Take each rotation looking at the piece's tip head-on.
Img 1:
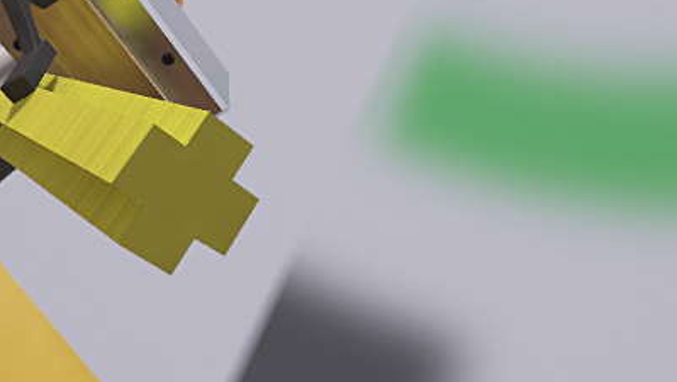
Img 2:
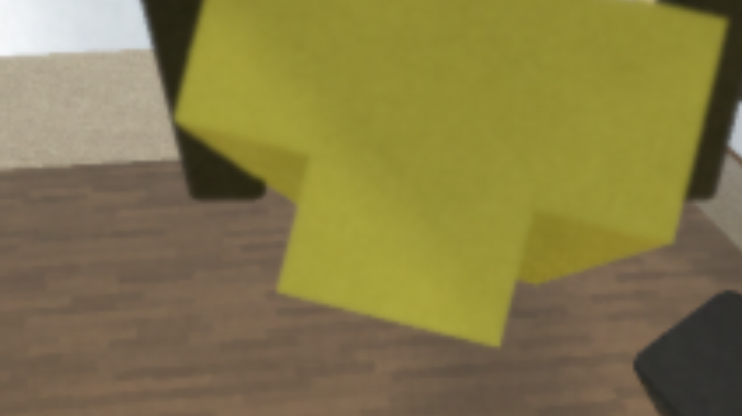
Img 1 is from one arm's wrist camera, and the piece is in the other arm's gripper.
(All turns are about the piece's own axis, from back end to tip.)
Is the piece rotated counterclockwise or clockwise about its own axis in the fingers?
Counterclockwise
